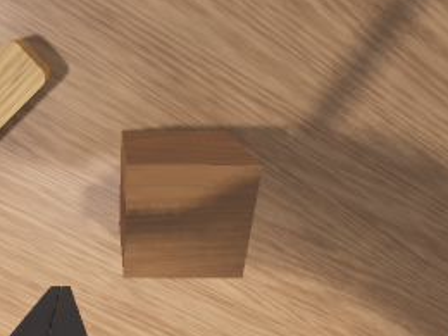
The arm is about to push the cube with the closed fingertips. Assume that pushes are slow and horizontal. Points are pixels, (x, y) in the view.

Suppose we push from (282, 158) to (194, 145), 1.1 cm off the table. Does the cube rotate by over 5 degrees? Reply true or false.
true
